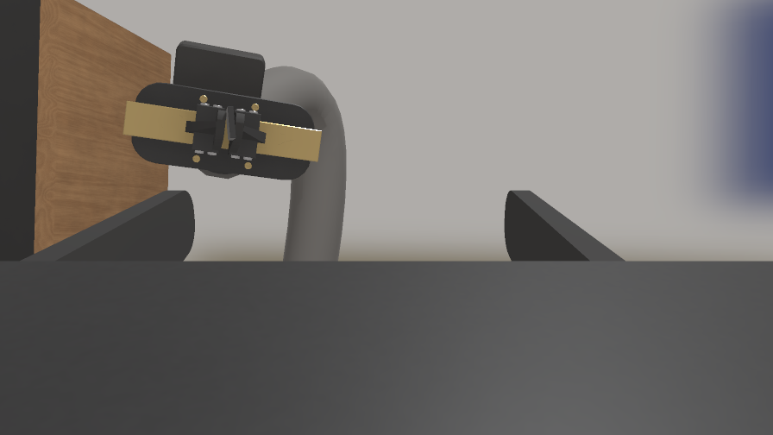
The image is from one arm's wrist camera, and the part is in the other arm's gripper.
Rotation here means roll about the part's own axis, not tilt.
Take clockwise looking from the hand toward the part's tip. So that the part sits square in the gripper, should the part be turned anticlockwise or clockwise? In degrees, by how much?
anticlockwise, 11.6 deg
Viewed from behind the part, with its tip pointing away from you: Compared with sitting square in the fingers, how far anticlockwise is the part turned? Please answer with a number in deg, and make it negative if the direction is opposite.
-11.6
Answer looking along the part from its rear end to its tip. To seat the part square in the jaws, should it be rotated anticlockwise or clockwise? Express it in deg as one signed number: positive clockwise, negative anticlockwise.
-11.6
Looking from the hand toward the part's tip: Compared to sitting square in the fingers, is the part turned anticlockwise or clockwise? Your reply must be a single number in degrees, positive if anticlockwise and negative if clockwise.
-11.6
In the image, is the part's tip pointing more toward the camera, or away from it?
toward
